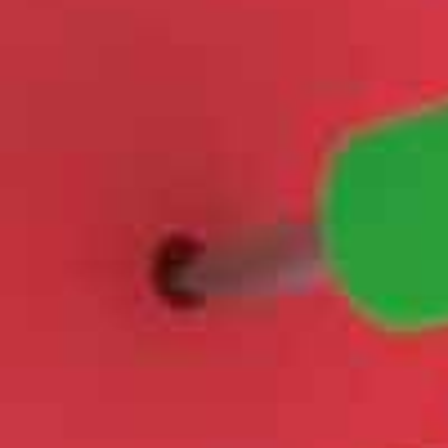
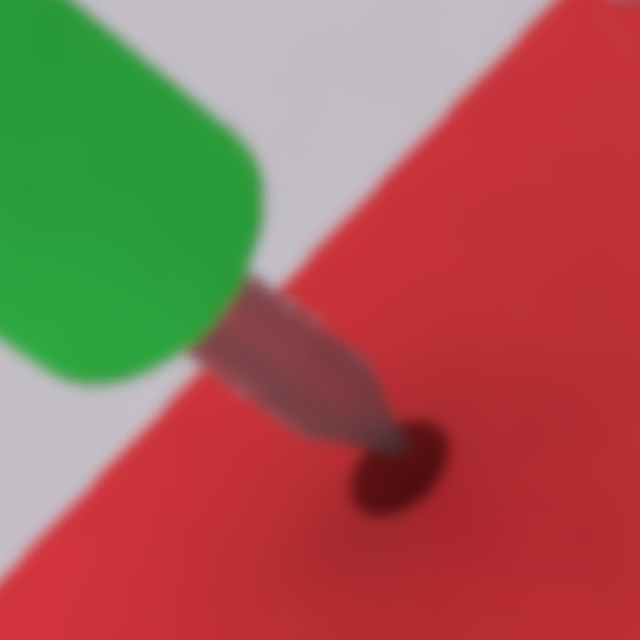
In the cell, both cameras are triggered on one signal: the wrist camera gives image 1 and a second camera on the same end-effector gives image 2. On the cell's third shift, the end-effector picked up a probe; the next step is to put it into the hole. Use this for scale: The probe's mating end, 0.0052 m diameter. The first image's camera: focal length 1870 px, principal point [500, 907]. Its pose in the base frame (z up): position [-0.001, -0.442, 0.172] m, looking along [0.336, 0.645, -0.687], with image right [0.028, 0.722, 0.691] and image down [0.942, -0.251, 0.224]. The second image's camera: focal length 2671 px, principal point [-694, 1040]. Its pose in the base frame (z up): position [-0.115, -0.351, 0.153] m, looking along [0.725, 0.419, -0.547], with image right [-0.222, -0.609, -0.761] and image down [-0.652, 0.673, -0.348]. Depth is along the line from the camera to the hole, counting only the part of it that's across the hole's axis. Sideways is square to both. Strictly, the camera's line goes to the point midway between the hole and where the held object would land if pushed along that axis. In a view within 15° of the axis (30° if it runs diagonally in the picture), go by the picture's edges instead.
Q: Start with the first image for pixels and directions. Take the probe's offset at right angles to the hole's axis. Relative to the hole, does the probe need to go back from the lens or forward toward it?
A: Back from the lens, 1 mm.

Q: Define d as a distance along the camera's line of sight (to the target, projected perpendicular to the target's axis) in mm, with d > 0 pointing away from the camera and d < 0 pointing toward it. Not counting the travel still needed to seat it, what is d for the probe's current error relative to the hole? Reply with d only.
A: -1

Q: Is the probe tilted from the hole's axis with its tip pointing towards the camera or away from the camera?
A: Towards

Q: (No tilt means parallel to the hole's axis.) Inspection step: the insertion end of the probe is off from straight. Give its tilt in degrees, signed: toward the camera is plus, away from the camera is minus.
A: 2°

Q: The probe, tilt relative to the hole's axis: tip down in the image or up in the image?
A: Down

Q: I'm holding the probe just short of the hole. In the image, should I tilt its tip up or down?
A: Up

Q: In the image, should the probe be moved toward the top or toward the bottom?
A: Top
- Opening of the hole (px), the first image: [182, 272]
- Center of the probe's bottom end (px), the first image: [176, 283]
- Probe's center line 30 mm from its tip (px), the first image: [423, 220]
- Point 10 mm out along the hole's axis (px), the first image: [254, 271]
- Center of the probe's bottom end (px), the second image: [400, 447]
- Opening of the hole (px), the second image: [399, 467]
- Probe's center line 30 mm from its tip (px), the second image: [99, 225]
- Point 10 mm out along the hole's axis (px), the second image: [299, 381]
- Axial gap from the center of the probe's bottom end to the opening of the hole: 0 mm
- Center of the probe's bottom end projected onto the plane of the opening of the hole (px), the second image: [402, 449]
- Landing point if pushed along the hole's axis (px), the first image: [174, 283]

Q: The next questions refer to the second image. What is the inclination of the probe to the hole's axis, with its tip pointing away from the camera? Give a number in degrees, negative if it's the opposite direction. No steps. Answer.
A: 8

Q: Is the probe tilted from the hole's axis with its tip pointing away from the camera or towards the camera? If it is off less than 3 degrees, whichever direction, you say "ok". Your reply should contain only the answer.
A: Away
